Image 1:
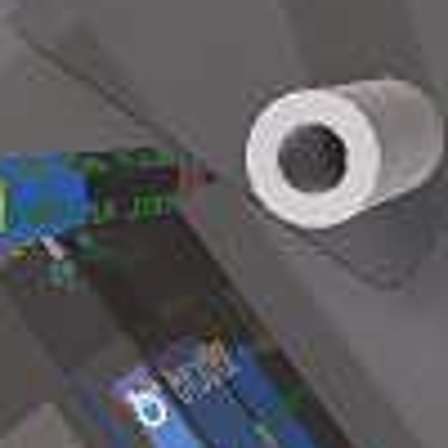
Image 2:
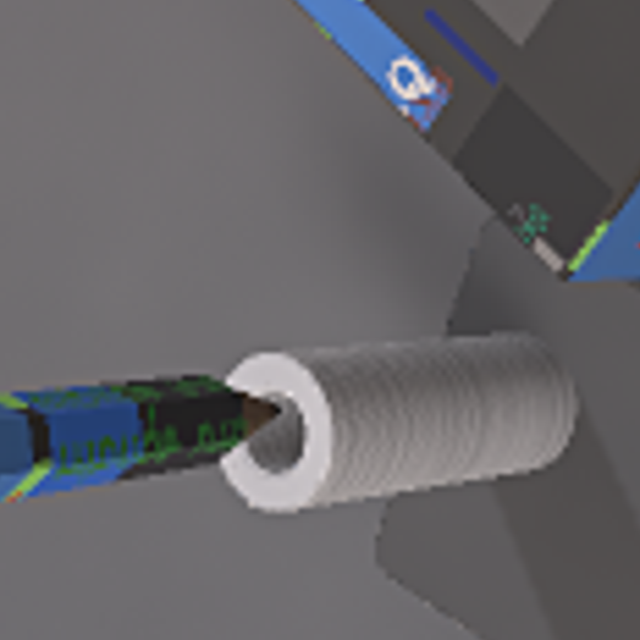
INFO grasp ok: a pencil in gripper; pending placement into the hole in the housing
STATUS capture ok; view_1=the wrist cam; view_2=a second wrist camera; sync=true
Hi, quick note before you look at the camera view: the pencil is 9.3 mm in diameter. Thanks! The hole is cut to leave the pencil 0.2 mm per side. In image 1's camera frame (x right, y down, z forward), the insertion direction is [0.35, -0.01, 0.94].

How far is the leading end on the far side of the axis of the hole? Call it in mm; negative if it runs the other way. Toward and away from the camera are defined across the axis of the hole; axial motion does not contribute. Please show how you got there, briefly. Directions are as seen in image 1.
Image 1: leading end at x=212, y=178, hole at x=311, y=159
Image 2: leading end at x=278, y=409, hole at x=270, y=432
Let g be the gap along the axis, d the offset away from image 1's camera, and s the offset downward in image 1
s ≈ -1.2 mm
In image 1 it looks 13.1 mm out along the axis: 0.26 g + 0.97 d + 0.01 s = 13.1
In image 2 it looks -1.2 mm out along the axis: 0.67 g - 0.7 d + 0.24 s = -1.2
Solving: g = 10.0 mm, d = 10.8 mm
Answer: 10.8

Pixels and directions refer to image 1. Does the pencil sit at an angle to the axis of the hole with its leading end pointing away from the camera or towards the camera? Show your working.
If it were straight, the pencil would be seen about 18° from end-on
It's seen about 31° from end-on
Its rear end leans 31 - 18 = 13° away from the camera, so its leading end points towards the camera
Answer: towards

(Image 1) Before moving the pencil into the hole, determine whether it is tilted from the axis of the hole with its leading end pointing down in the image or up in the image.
down
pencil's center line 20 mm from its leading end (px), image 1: x=127, y=187
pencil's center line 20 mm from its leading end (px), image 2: x=183, y=422
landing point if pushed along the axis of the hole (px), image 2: x=337, y=403
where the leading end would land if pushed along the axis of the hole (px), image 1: x=234, y=172
